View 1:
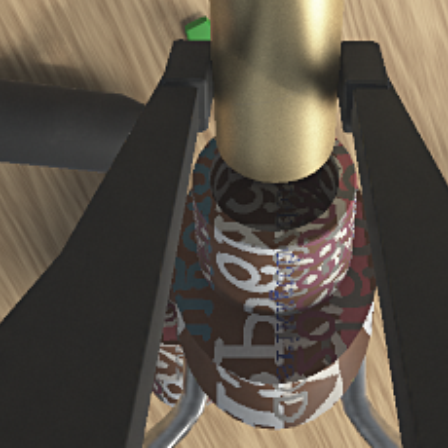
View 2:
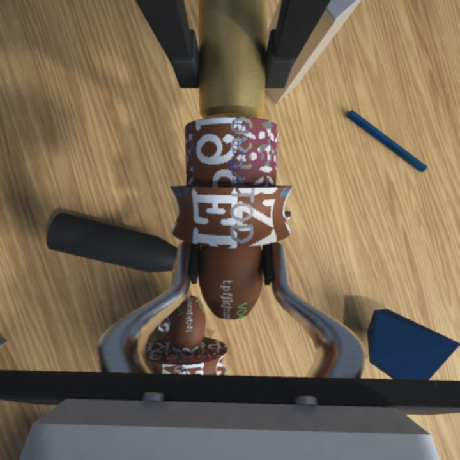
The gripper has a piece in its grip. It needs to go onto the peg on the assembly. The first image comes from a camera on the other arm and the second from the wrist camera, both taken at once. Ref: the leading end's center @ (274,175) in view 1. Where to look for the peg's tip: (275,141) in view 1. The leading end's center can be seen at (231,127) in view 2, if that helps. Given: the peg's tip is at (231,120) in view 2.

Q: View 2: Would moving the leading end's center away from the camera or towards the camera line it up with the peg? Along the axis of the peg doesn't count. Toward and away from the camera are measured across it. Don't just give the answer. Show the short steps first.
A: View 2: leading end at (231,127), peg at (231,120)
View 1: leading end at (274,175), peg at (275,141)
Let g be the gap along the axis, d the offset away from view 2's camera, and s the offset to the right in view 2
s ≈ -0.1 mm
In view 2 it looks 2.4 mm out along the axis: 0.98 g + 0.21 d = 2.4
In view 1 it looks 6.4 mm out along the axis: 0.68 g - 0.73 d = 6.4
Solving: g = 3.6 mm, d = -5.4 mm
So: Away
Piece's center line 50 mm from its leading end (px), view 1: (275,322)
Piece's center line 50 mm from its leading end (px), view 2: (230,262)
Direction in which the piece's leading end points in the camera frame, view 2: [0.00, -0.98, -0.19]
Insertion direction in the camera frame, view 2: [0.01, -0.98, -0.19]
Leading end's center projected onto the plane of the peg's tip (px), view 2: (231,116)
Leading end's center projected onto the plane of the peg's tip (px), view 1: (274,162)
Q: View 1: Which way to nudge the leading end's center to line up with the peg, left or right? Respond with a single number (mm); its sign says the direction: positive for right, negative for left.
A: 0.1
